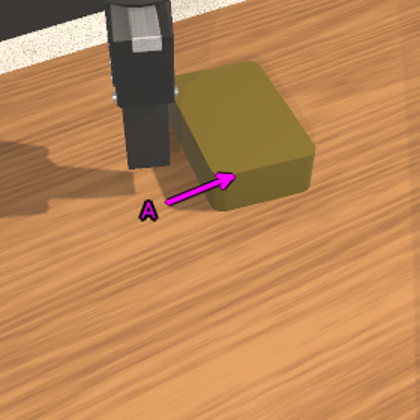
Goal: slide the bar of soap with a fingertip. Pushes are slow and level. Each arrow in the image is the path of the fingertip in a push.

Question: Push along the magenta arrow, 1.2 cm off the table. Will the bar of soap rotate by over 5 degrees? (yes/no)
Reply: yes
